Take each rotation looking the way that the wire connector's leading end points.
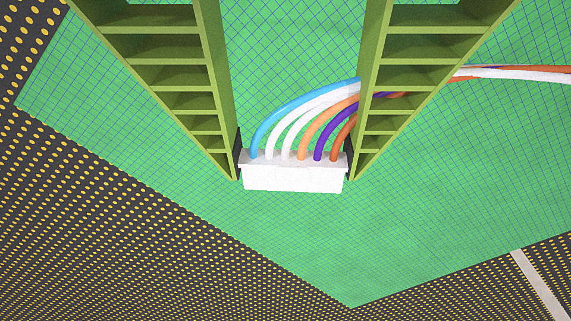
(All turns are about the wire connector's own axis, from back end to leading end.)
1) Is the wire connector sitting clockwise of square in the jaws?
Yes
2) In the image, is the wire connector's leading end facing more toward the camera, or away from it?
Away
